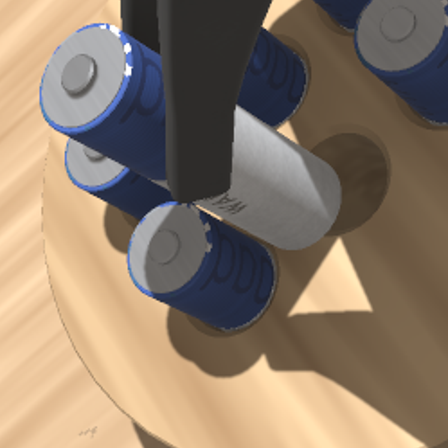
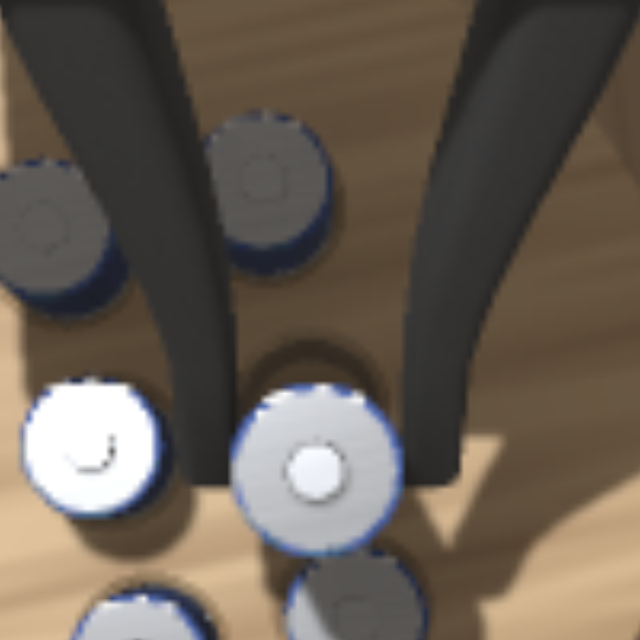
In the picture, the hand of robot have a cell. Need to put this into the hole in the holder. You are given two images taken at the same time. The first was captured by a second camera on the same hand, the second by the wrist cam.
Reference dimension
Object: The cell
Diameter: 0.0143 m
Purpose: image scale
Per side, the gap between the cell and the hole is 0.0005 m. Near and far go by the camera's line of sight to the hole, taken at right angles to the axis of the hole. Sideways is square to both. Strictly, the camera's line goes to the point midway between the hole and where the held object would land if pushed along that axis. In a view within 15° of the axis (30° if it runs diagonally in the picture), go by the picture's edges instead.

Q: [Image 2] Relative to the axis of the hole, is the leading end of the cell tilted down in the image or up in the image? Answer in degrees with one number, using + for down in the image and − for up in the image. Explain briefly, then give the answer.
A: Leading end at (325, 462)
50 mm back along its center line: (316, 470)
If it were straight, that would be at (327, 446)
The difference has a component of 24.7 px down in the image
At about 12.31 px/mm, that's 24.7 / 12.31 = 2.0 mm
Its rear end leans asin(2.0 / 50) = 2° that way, so its leading end points up in the image
So: -2

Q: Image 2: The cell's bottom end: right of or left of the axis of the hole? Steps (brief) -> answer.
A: Leading end at (325, 462), hole at (309, 408)
Gap along the axis ≈ 2.4 mm
Pushed straight in, it lands at (325, 462)
Its miss has a component of 15.5 px right
Scale that way ≈ 9.24 px/mm
Offset = 15.5 / 9.24 = 1.7 mm
So: Right

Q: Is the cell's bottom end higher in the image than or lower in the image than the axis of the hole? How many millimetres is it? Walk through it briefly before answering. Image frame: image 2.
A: Leading end at (325, 462), hole at (309, 408)
Gap along the axis ≈ 2.4 mm
Pushed straight in, it lands at (325, 462)
Its miss has a component of 54.4 px down in the image
Scale that way ≈ 9.24 px/mm
Offset = 54.4 / 9.24 = 5.9 mm
So: 5.9 mm lower

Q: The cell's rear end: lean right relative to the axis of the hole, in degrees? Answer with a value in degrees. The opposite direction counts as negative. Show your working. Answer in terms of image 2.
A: Leading end at (325, 462)
50 mm back along its center line: (316, 470)
If it were straight, that would be at (327, 446)
The difference has a component of 10.7 px left
At about 12.31 px/mm, that's 10.7 / 12.31 = 0.9 mm
Its rear end leans asin(0.9 / 50) = 1° that way, so its leading end points right
So: -1

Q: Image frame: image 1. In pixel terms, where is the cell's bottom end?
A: (299, 203)

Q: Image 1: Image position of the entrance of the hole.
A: (336, 179)

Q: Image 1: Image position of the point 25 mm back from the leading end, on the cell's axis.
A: (202, 146)

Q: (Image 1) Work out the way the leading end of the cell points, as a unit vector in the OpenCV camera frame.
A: [0.59, 0.35, 0.73]

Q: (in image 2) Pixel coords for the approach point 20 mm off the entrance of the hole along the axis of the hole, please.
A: (308, 397)

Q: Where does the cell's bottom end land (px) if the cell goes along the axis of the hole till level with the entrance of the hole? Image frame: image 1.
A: (307, 208)
